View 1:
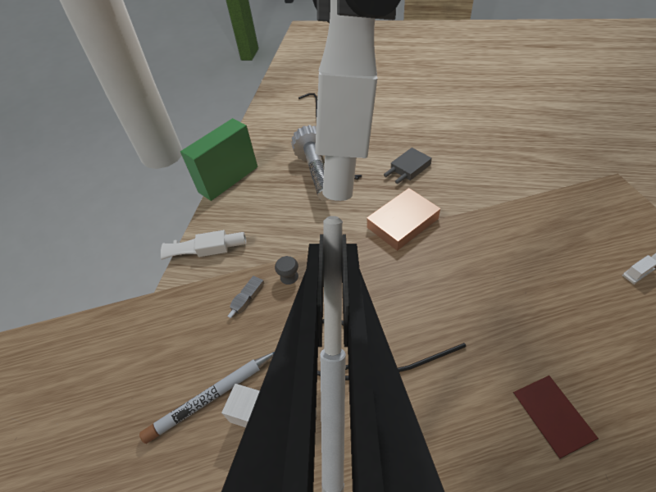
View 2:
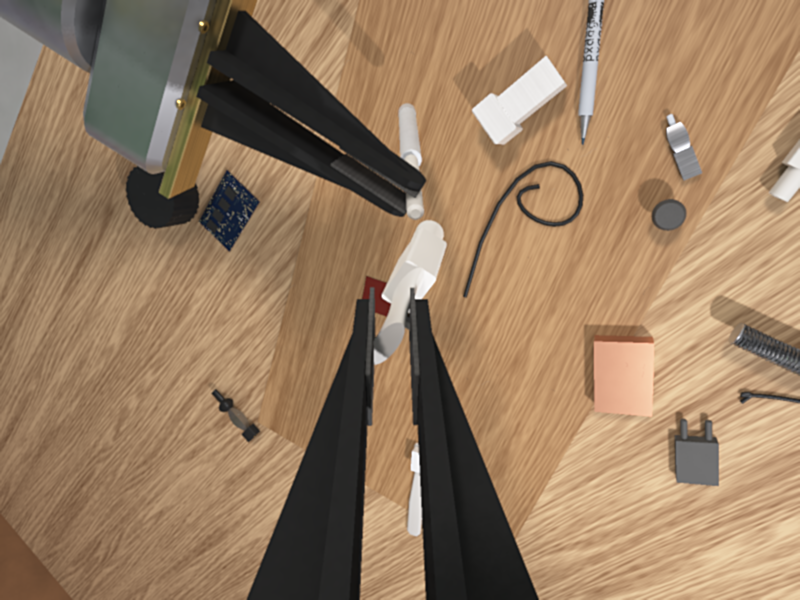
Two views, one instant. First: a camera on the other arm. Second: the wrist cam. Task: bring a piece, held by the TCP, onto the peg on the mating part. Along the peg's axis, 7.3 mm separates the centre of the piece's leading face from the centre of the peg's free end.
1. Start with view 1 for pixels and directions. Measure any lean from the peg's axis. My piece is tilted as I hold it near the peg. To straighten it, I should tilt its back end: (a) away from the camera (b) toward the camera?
a
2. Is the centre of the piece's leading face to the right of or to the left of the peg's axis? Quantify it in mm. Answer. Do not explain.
Right, 1.8 mm
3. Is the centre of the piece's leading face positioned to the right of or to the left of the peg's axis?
Right
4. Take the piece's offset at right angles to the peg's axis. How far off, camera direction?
7.9 mm too far from the camera.
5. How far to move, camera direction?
7.9 mm toward the camera.
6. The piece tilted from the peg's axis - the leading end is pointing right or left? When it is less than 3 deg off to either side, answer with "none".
Left
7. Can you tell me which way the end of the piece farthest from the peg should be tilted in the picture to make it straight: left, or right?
Left
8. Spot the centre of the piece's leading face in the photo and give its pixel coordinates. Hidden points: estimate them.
(337, 194)
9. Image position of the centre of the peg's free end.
(332, 217)
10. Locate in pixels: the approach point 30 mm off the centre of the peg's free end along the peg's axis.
(332, 138)
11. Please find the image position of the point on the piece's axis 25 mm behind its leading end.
(342, 132)
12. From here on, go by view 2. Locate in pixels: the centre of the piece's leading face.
(429, 233)
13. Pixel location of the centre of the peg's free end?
(415, 213)
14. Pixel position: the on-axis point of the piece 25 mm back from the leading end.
(418, 260)
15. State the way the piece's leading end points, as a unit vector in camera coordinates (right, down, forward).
[0.21, -0.55, 0.81]
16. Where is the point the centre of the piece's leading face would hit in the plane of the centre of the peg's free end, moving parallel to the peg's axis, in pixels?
(428, 225)
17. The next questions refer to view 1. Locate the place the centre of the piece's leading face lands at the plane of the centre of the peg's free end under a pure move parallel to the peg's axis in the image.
(337, 211)
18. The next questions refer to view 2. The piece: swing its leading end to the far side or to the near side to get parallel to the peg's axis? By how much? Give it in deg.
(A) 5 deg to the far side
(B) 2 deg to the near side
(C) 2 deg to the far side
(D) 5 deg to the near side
D
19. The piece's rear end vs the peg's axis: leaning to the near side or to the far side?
Near side
